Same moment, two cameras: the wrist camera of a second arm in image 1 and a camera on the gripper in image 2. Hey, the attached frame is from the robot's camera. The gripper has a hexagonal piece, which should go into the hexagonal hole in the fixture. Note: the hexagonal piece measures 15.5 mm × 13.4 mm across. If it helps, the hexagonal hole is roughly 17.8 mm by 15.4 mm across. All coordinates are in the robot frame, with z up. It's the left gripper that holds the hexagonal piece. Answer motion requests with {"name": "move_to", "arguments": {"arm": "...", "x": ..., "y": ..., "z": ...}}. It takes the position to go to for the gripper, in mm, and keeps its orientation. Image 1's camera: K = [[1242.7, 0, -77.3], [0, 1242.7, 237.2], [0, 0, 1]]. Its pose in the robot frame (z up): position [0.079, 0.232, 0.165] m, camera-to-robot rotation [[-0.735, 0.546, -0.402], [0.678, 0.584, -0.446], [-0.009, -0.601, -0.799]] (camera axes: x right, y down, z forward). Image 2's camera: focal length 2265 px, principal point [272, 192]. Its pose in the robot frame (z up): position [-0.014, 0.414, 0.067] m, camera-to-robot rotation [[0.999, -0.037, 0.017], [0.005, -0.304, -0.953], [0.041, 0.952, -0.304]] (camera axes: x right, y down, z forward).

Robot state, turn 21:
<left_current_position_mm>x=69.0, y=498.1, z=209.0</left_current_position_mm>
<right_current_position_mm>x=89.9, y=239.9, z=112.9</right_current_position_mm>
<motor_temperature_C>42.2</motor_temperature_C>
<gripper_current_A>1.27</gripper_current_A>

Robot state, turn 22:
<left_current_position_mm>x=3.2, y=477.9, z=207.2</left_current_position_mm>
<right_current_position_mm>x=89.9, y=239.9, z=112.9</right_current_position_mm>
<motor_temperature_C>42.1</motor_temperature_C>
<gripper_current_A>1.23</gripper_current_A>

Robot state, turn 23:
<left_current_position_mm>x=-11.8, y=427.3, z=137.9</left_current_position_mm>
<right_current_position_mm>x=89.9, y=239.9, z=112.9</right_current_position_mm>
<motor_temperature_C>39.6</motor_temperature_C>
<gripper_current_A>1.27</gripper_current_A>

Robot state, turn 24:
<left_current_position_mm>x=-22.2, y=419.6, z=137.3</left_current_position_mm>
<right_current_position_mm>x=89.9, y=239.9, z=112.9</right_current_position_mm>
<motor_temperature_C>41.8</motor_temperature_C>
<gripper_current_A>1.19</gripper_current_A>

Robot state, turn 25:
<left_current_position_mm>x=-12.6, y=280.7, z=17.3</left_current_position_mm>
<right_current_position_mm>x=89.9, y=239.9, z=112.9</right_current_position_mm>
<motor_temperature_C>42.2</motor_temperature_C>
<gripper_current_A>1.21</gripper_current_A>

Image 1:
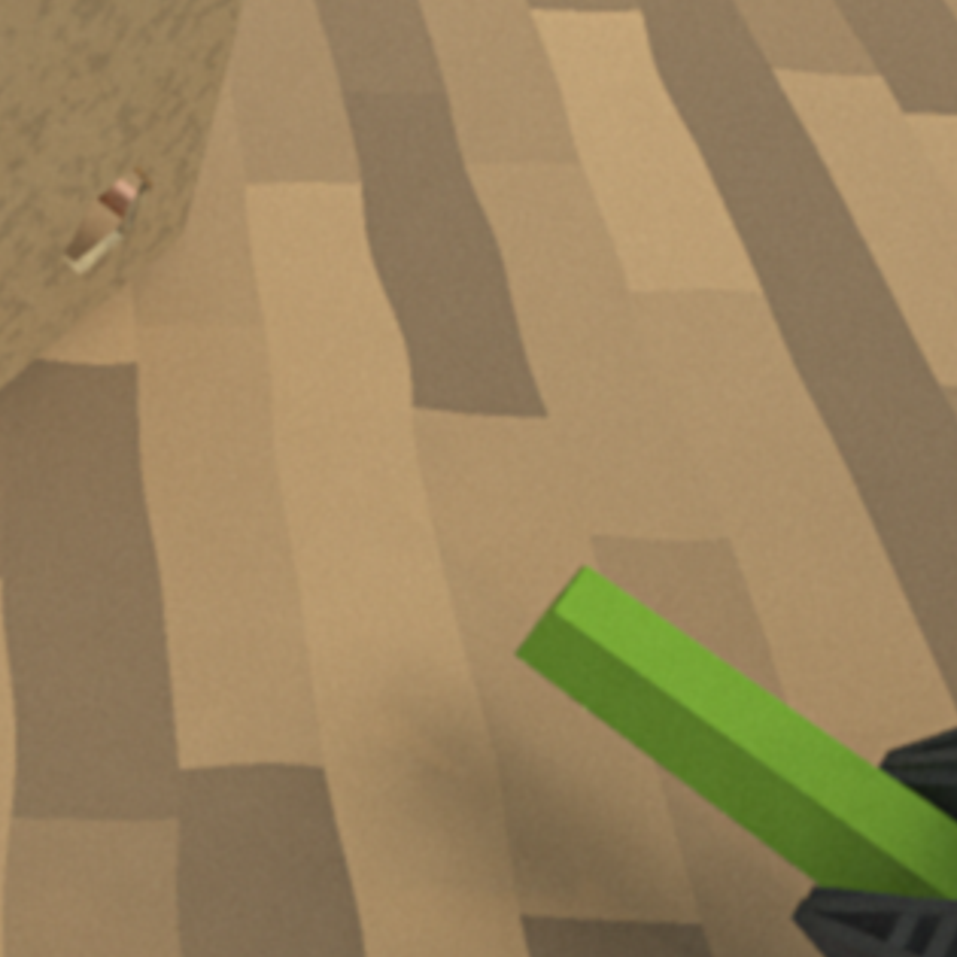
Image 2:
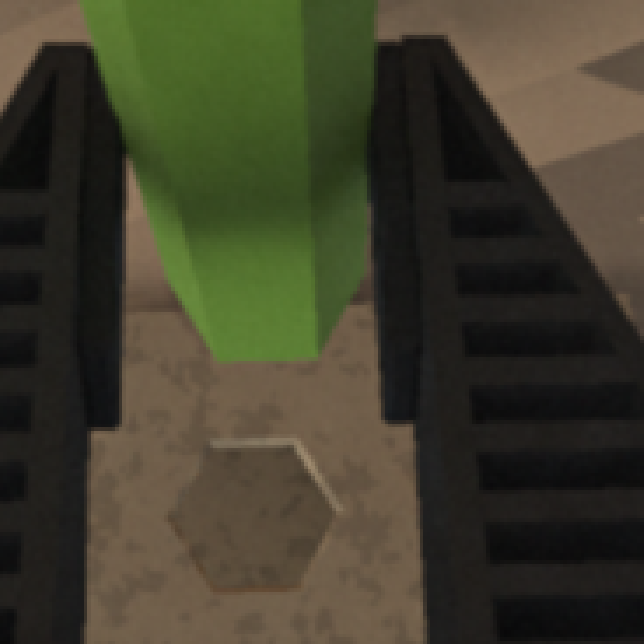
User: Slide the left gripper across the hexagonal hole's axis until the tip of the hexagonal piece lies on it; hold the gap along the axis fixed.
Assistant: {"name": "move_to", "arguments": {"arm": "left", "x": -13.9, "y": 280.7, "z": 23.7}}

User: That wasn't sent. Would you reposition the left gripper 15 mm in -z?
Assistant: {"name": "move_to", "arguments": {"arm": "left", "x": -12.6, "y": 280.7, "z": 2.3}}

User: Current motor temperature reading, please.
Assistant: 42.2 C

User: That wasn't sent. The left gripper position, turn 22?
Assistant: x=3.2, y=477.9, z=207.2
